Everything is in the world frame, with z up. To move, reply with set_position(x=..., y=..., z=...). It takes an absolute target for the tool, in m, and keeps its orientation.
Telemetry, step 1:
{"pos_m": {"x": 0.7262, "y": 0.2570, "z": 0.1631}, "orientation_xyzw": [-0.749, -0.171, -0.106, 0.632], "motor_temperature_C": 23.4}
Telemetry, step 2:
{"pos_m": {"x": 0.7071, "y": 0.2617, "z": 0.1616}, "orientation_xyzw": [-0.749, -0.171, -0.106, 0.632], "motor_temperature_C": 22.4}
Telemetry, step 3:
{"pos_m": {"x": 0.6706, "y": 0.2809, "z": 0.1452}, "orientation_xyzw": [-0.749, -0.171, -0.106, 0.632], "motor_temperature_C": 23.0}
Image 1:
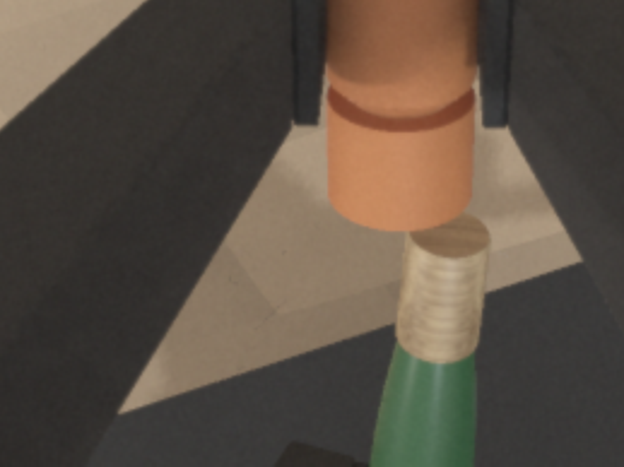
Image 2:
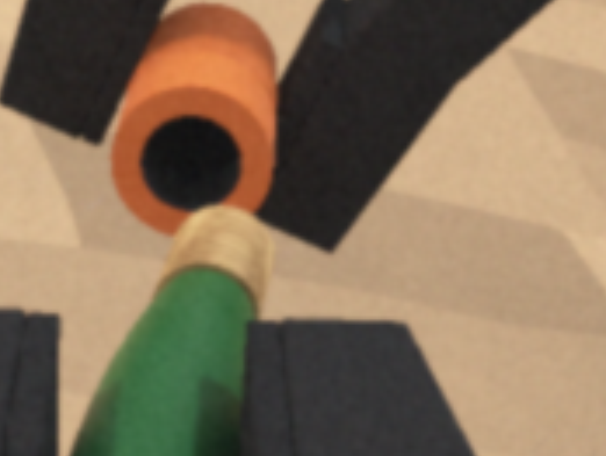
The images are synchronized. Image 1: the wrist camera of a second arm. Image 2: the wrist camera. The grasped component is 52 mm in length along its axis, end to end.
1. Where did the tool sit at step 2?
{"x": 0.7071, "y": 0.2617, "z": 0.1616}
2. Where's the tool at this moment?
{"x": 0.6706, "y": 0.2809, "z": 0.1452}
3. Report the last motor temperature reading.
23.0 C
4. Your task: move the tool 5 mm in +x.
set_position(x=0.6756, y=0.2809, z=0.1452)
